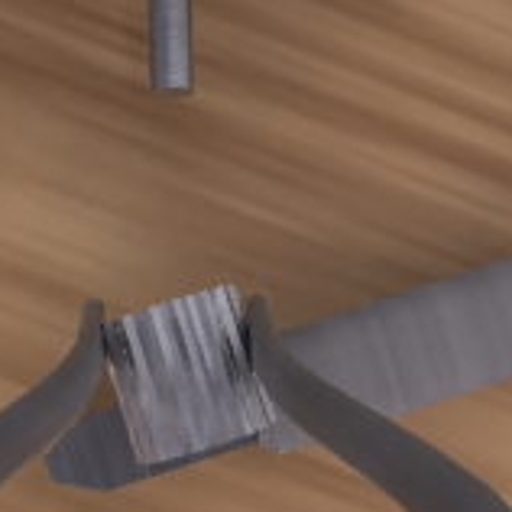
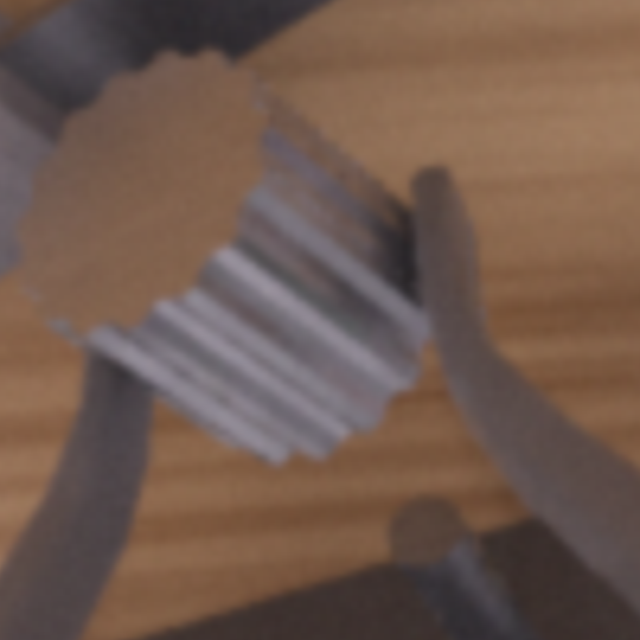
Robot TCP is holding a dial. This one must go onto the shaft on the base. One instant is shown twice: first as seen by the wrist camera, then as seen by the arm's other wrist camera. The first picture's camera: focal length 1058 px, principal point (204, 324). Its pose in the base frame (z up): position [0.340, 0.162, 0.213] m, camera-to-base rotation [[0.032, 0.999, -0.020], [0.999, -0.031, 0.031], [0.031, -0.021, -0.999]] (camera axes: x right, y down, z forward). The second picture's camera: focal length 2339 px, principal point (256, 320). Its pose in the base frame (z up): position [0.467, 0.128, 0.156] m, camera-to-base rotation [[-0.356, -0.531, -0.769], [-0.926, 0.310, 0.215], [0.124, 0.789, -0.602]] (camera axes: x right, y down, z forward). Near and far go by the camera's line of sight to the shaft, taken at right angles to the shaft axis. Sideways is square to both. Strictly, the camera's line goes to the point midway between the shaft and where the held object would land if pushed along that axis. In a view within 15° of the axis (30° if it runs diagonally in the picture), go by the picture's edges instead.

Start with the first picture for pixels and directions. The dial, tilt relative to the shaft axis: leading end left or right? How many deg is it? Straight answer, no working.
16 degrees left
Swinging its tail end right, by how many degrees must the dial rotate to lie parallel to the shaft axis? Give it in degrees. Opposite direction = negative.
-16
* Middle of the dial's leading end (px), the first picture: (165, 305)
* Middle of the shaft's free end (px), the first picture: (172, 93)
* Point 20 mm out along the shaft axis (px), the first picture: (176, 224)
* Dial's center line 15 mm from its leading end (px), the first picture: (195, 400)
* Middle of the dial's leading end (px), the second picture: (320, 326)
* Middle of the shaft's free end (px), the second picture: (424, 530)
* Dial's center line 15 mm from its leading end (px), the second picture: (195, 232)
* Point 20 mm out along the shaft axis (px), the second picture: (347, 410)
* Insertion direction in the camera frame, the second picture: [0.36, 0.53, 0.77]
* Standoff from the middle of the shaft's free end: 32 mm
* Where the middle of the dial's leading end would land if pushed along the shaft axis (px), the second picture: (450, 530)
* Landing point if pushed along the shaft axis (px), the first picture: (158, 92)
